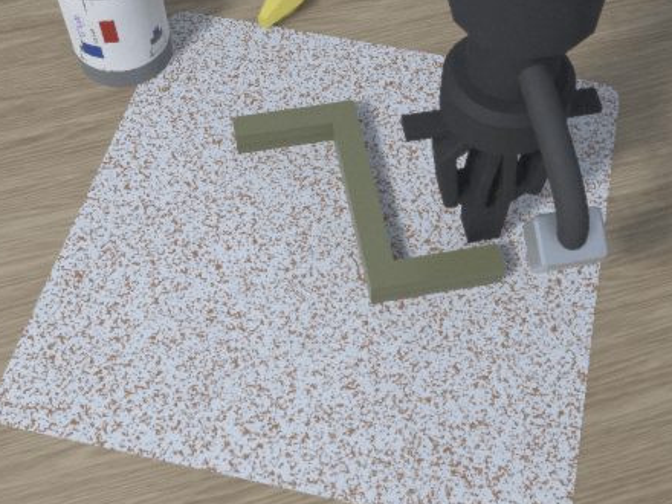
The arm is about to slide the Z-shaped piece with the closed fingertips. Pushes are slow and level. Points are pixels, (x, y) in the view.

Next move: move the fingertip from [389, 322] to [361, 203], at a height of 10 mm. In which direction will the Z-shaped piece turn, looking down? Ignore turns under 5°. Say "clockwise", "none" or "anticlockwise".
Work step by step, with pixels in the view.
In the view, it goes mostly up.
The center of mass is at [361, 196].
The push's line passes through the center of mass.
Pushing up, through the center of mass, slides it with almost no turn.
Answer: none
